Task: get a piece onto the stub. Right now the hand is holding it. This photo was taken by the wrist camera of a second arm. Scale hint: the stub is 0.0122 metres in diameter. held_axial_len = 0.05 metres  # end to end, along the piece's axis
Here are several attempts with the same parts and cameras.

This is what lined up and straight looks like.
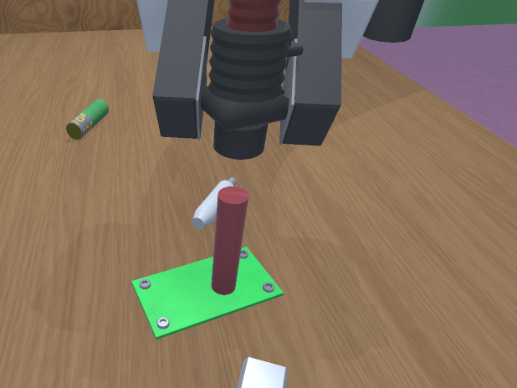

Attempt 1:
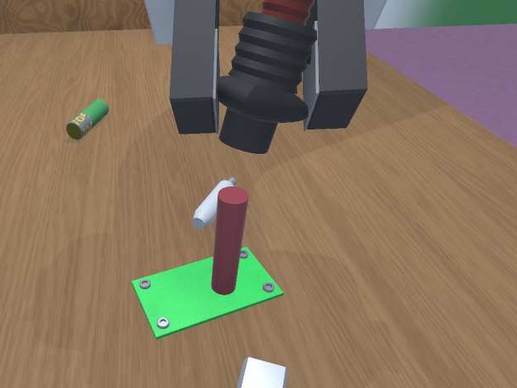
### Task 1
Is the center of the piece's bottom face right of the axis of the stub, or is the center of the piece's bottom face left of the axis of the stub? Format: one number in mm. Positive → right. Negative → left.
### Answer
1
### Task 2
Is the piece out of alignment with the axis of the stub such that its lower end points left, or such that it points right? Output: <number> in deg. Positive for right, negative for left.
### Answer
-11
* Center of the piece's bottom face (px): (243, 145)
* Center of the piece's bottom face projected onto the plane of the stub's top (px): (237, 195)

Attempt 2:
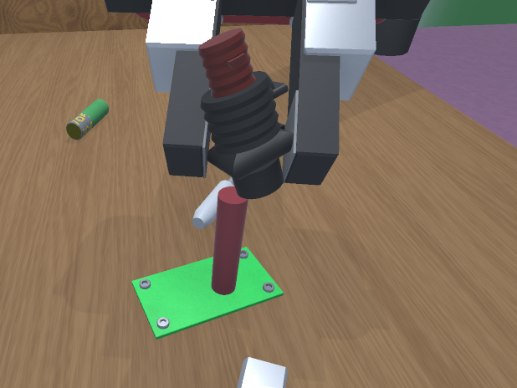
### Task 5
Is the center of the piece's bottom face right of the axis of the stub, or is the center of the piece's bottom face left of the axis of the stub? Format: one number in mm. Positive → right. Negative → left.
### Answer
10
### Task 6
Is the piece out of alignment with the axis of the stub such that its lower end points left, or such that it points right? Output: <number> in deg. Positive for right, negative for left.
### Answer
21
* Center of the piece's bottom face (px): (259, 185)
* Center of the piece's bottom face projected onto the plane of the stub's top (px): (257, 198)

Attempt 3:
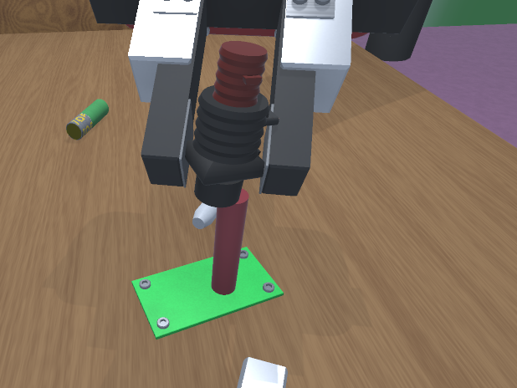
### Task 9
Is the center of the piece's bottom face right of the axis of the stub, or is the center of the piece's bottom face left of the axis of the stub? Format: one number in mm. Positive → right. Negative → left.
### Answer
-6
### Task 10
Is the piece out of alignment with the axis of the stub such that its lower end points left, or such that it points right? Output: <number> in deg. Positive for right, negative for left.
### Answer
-6
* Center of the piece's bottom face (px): (216, 194)
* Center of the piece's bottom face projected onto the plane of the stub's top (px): (216, 196)

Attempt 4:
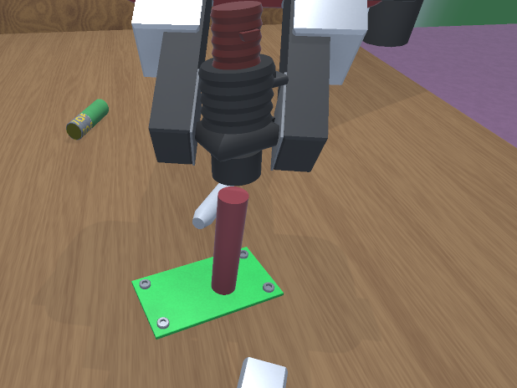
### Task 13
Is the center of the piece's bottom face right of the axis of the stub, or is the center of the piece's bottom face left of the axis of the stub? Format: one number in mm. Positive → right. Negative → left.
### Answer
0
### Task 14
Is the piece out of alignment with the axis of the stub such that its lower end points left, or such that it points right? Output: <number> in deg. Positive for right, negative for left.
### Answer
6
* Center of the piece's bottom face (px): (236, 173)
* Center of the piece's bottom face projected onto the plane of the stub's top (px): (233, 198)

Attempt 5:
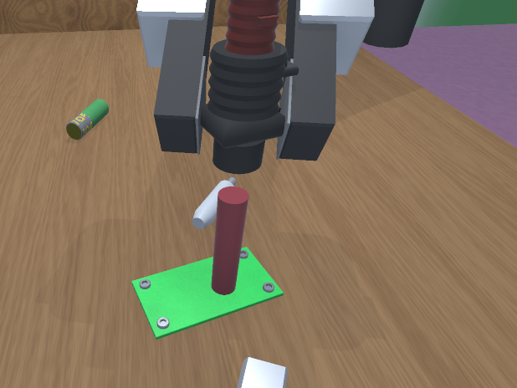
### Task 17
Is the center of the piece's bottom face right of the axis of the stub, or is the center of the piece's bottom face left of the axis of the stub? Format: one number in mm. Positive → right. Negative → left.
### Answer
0
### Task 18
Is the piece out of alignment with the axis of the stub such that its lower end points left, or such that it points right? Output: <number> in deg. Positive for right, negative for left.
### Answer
0
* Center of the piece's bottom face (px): (236, 161)
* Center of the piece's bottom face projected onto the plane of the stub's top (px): (233, 194)
